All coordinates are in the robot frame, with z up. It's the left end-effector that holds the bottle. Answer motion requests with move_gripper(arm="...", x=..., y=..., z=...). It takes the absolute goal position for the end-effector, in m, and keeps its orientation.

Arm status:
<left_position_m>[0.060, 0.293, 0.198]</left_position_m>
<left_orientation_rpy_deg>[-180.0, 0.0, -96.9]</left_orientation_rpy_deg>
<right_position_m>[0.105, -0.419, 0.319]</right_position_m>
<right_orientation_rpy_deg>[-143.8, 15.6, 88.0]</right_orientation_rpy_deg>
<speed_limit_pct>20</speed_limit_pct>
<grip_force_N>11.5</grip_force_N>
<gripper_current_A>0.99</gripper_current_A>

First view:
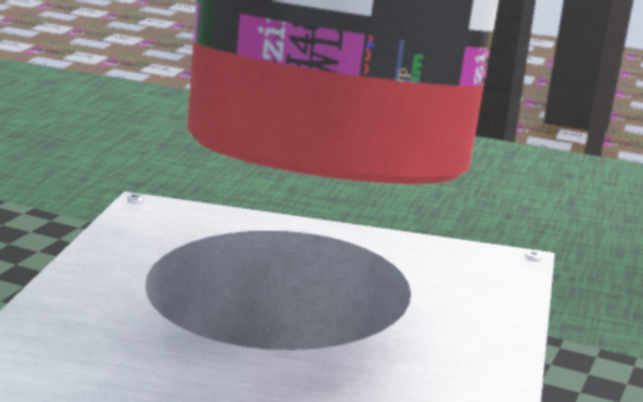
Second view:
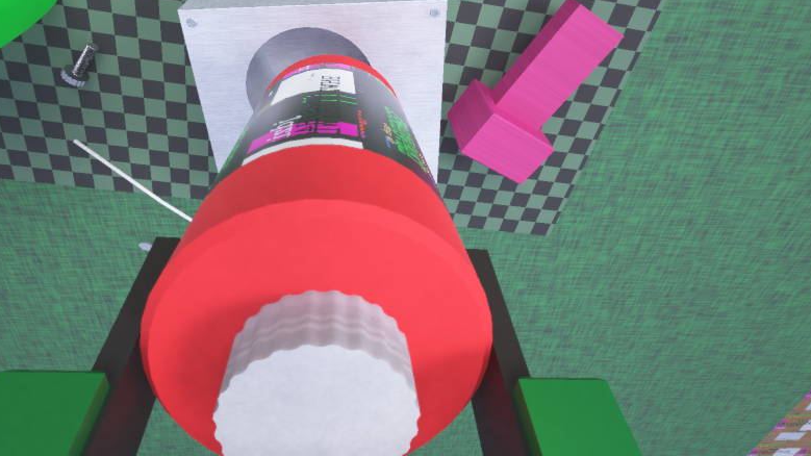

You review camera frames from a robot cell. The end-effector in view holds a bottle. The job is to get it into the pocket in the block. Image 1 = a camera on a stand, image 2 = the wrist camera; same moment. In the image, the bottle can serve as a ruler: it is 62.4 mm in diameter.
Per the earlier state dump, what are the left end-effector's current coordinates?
[0.060, 0.293, 0.198]
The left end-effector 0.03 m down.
move_gripper(arm="left", x=0.060, y=0.293, z=0.168)
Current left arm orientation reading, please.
[-180.0, 0.0, -96.9]
